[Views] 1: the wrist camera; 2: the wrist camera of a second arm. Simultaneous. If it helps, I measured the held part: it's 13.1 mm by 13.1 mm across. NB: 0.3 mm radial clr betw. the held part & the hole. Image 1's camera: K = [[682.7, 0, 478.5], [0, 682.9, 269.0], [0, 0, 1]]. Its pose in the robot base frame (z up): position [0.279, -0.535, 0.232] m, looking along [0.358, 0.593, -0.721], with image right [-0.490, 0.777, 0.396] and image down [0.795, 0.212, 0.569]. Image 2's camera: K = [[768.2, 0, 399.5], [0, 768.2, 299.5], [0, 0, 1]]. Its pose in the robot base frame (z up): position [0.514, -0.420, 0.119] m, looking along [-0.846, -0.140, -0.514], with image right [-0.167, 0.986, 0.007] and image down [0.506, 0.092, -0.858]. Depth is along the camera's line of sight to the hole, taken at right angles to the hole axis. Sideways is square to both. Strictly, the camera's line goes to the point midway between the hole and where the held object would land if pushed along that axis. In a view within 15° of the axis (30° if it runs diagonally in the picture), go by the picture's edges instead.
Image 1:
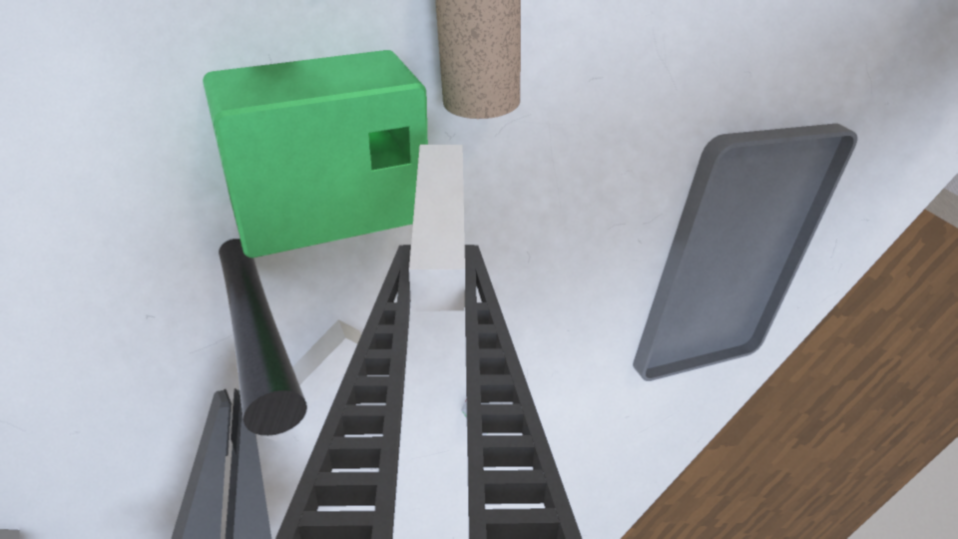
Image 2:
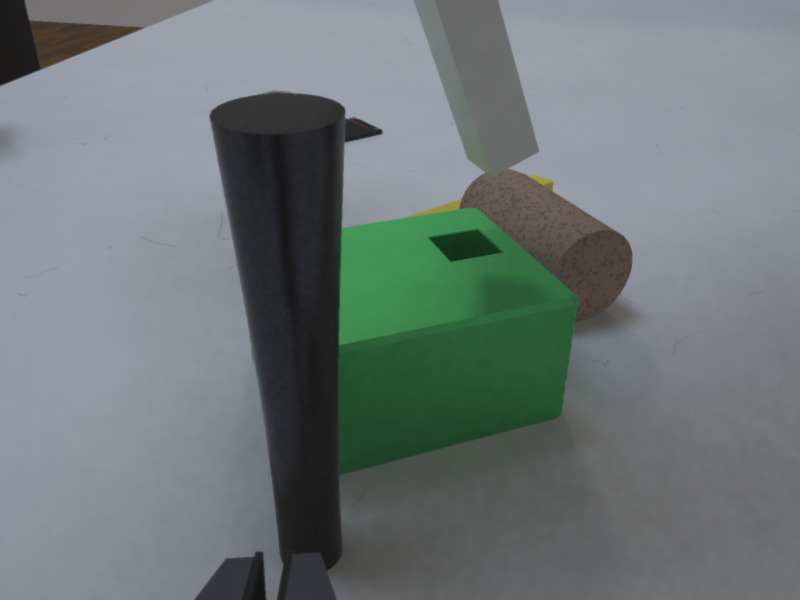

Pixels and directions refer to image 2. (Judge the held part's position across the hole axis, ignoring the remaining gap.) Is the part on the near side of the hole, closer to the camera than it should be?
No
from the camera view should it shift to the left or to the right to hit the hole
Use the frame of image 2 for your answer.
to the left
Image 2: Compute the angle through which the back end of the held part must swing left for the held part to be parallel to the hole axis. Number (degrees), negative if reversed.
-19
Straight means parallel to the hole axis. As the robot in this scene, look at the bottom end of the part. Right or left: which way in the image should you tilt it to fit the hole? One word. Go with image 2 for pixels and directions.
left
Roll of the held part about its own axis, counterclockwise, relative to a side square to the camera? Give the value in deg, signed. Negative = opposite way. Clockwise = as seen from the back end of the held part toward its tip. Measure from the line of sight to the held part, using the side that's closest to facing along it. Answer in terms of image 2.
20
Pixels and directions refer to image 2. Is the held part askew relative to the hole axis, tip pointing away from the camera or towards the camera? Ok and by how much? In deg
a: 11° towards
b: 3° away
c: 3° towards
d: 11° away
d
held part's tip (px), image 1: (441, 163)
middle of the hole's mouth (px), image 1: (390, 148)
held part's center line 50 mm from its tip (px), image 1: (438, 259)
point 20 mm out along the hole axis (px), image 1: (409, 177)
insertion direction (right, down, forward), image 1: [-0.40, -0.57, 0.72]
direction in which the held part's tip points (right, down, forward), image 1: [-0.03, -0.61, 0.79]
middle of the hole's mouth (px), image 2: (465, 244)
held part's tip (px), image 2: (502, 155)
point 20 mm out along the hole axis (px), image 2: (469, 167)
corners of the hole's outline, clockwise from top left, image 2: (428, 237), (477, 228), (502, 252), (451, 261)
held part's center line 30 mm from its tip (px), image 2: (467, 39)
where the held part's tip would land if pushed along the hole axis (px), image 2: (496, 232)
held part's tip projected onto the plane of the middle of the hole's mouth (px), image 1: (419, 135)
